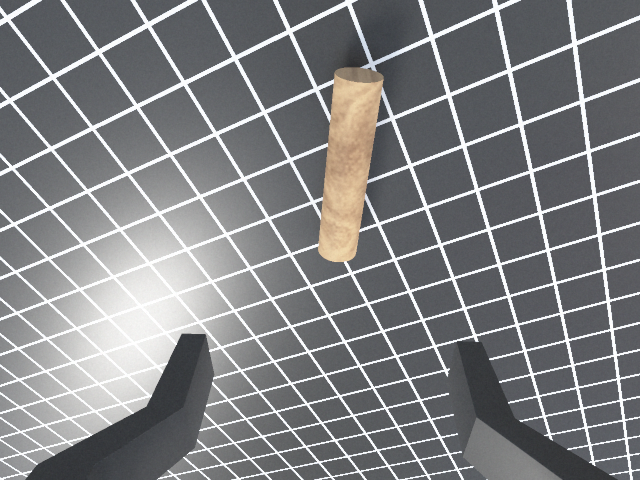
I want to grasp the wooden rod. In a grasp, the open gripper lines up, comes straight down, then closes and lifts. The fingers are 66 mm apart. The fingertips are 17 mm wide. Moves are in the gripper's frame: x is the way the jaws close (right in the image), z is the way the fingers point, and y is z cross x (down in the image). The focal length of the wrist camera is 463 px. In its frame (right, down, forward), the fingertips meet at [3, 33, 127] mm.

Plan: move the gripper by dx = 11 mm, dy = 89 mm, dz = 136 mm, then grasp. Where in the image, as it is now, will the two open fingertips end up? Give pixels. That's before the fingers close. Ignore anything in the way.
[295, 277] and [401, 280]

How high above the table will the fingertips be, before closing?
17 mm

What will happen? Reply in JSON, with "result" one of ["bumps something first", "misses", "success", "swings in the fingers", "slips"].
{"result": "misses"}
